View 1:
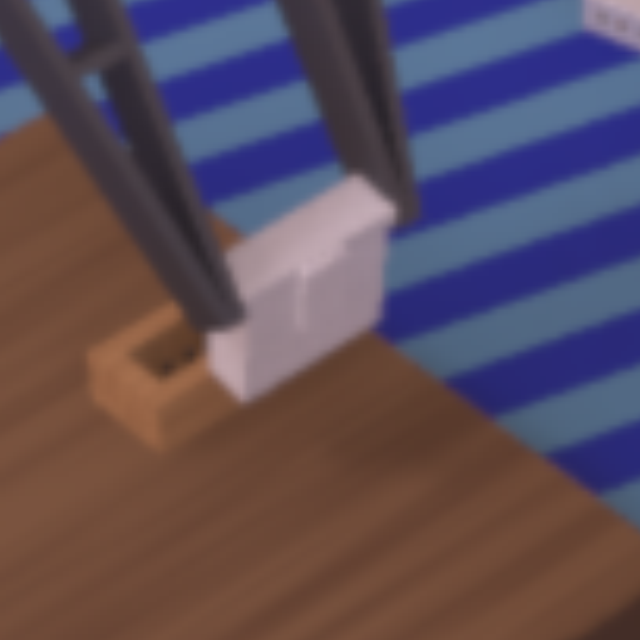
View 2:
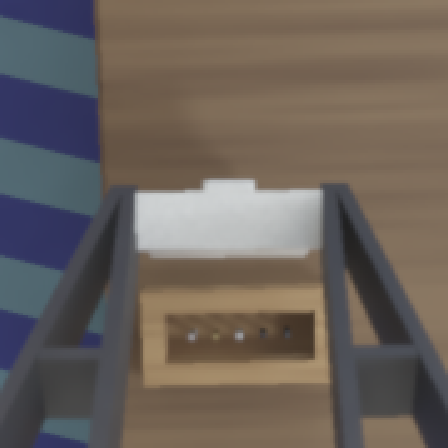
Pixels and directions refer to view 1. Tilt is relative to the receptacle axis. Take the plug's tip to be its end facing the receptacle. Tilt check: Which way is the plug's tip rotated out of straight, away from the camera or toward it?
The tip is rotated 7° away from the camera.
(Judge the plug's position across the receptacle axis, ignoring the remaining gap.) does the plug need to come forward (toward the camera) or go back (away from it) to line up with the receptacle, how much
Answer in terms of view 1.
back, 10 mm
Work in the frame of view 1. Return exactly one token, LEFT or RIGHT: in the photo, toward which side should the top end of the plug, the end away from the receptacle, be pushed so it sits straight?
LEFT
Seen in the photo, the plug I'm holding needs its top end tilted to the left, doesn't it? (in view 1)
Yes
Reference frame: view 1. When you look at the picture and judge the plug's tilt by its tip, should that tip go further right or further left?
The tip should go further right.
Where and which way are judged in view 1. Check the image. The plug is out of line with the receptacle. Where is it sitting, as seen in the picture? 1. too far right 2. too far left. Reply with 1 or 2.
1
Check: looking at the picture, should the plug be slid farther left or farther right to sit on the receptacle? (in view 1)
Farther left
